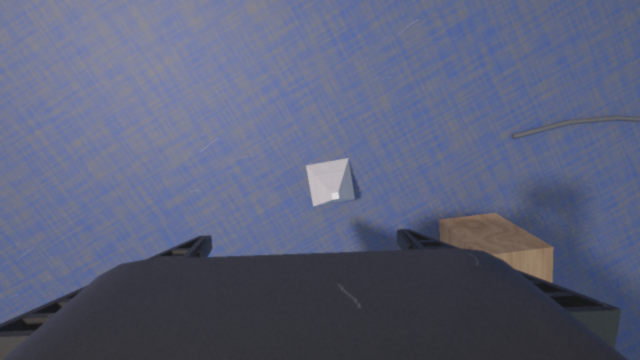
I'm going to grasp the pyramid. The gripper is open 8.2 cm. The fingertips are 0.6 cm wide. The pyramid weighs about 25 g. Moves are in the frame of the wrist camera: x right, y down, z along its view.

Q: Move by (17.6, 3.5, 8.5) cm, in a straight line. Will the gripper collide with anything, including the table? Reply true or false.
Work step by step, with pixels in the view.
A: Path of the gripper's tip: (305, 238) to (572, 270)
Height above the table: 17.6 cm to 10.8 cm
Nothing is in the way.
Answer: false
